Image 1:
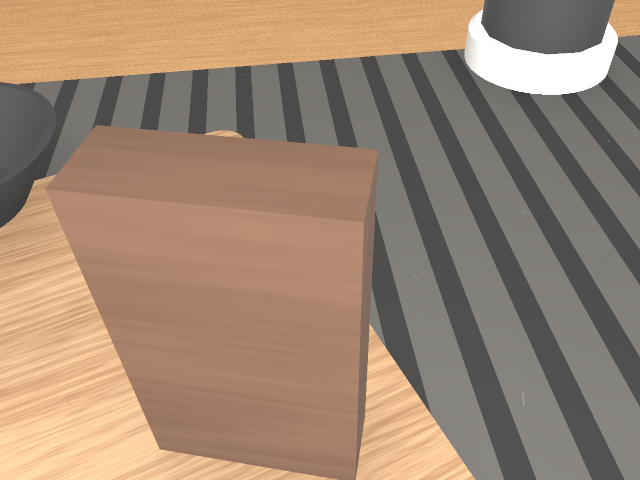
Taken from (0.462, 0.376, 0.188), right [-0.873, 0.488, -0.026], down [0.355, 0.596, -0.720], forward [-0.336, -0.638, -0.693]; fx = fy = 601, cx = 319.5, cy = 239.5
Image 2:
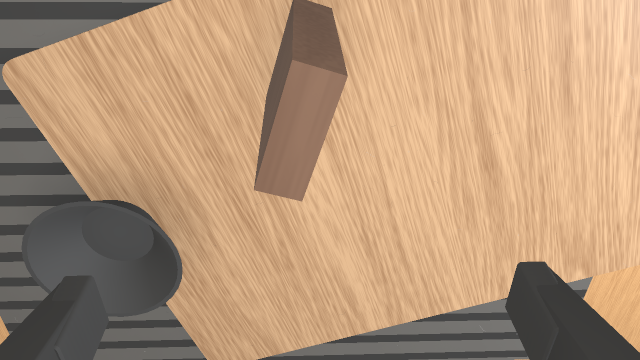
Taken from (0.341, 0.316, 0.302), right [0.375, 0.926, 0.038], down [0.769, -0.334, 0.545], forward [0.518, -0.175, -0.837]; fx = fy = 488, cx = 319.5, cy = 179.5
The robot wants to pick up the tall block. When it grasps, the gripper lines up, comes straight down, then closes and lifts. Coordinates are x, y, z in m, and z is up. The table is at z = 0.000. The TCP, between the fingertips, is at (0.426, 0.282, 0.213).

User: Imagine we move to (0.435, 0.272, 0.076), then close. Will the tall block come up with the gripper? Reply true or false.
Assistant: true

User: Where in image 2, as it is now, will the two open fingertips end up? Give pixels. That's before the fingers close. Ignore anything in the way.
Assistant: (188, 110) and (395, 105)

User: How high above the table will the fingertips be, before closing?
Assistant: 0.076 m
